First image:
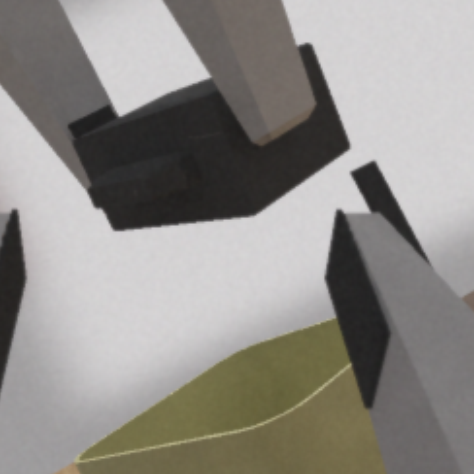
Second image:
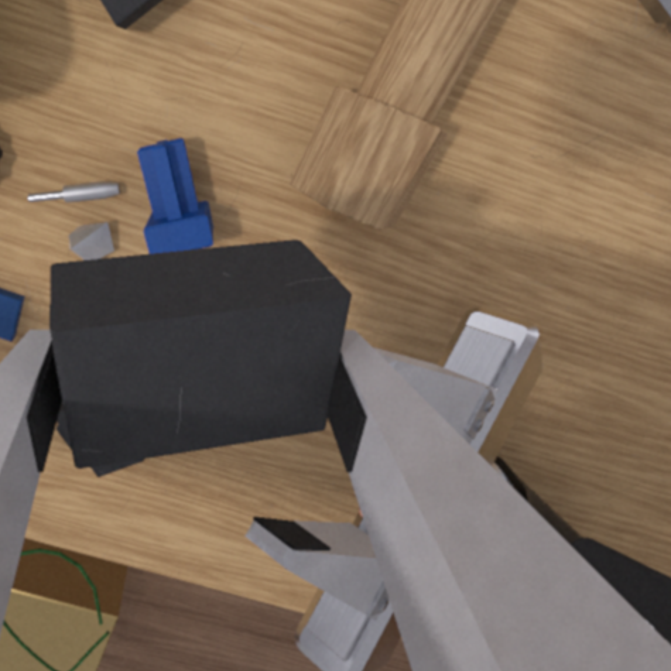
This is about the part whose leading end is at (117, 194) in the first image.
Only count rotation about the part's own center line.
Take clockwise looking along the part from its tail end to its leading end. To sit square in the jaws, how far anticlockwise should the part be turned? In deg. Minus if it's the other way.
-10.9
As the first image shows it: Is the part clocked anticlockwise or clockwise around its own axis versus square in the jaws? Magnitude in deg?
clockwise, 10.9°
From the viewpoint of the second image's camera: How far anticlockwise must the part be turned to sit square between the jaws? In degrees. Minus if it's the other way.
-10.9
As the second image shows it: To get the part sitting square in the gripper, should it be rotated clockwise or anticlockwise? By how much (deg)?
clockwise, 10.9°
